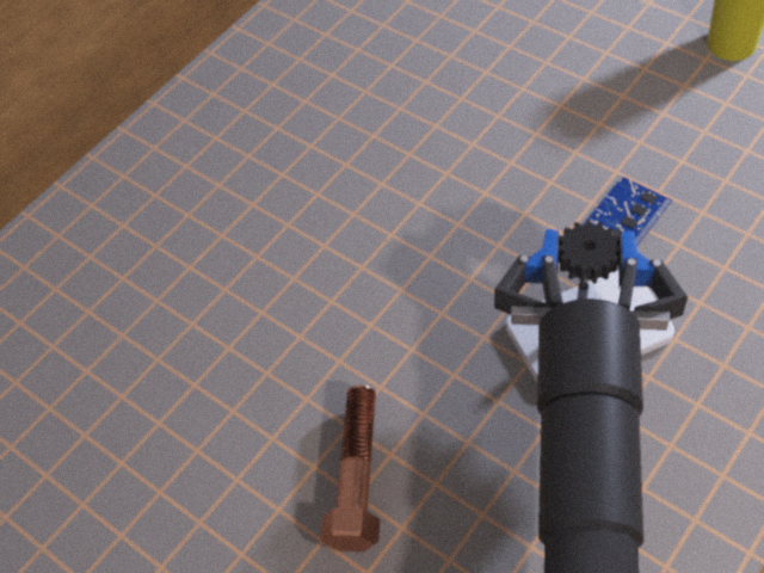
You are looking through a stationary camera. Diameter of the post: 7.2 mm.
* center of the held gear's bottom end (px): (587, 258)
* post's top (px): (583, 285)
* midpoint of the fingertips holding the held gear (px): (588, 239)
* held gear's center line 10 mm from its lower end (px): (588, 249)
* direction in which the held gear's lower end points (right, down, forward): [0.08, 0.56, 0.82]

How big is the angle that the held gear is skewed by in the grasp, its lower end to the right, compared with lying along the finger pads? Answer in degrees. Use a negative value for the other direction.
0

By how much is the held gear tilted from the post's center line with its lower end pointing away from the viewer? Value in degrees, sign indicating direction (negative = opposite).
0
